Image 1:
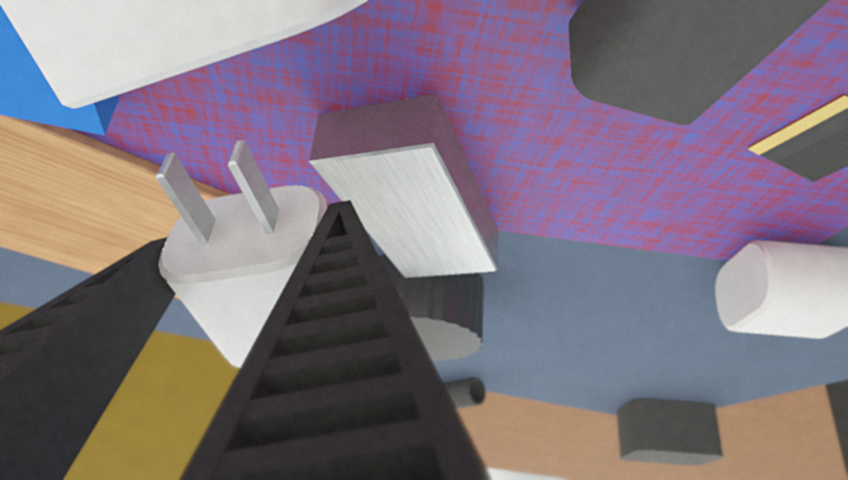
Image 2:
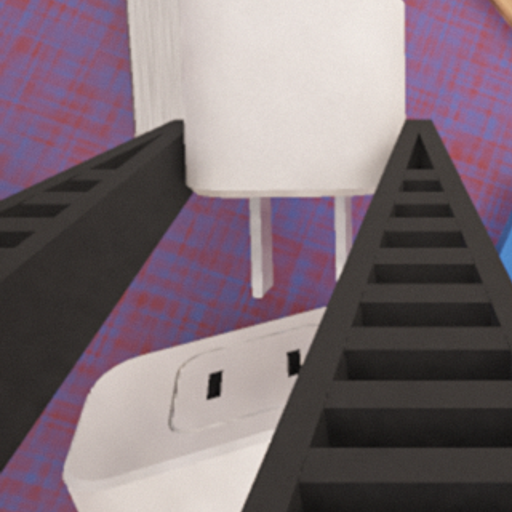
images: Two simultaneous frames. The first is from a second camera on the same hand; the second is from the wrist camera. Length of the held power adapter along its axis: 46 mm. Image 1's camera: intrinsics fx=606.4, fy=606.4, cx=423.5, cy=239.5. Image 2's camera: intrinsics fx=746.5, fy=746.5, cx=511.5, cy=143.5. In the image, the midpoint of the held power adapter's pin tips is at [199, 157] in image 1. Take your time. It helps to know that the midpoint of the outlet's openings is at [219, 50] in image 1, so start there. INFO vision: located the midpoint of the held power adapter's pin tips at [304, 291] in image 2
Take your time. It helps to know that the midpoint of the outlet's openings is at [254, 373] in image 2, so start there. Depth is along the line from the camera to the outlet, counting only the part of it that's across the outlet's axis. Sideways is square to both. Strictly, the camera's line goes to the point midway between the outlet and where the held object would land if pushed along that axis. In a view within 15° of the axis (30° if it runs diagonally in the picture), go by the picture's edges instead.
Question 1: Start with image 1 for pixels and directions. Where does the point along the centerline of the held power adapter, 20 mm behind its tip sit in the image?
[248, 240]
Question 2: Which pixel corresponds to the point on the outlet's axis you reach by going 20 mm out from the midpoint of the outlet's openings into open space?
[276, 167]
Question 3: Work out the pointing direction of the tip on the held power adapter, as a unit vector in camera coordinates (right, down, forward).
[-0.20, -0.69, -0.70]
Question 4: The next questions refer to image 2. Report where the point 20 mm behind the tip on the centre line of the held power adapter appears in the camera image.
[301, 165]
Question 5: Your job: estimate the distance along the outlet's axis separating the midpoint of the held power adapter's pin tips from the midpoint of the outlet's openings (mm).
14
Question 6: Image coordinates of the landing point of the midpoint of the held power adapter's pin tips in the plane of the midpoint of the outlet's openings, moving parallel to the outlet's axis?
[323, 365]
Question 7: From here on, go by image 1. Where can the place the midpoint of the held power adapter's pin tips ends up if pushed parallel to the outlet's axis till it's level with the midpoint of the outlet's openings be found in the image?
[155, 74]
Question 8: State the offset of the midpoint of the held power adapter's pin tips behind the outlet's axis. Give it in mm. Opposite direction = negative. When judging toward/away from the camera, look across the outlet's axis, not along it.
5
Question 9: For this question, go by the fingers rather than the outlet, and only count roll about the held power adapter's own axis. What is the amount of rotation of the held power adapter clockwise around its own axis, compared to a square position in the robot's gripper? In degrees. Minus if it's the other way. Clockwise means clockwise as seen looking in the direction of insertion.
-3.9
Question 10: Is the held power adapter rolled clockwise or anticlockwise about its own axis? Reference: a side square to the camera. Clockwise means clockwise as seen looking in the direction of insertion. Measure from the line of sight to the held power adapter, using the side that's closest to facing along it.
anticlockwise
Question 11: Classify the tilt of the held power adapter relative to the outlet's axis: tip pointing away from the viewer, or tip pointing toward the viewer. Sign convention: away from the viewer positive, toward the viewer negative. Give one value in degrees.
-18.9
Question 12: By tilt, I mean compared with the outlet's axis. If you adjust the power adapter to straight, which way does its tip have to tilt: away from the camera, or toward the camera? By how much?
Away from the camera, 18.9 degrees
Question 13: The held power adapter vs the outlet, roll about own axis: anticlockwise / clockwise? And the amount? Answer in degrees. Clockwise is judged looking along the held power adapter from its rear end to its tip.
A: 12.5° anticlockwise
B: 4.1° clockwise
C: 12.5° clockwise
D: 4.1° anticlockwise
C
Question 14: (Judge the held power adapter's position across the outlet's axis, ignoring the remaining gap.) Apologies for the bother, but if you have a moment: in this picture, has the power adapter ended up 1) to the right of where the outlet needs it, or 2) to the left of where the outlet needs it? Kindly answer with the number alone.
2
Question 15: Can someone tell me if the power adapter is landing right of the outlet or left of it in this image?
It's landing left of it.
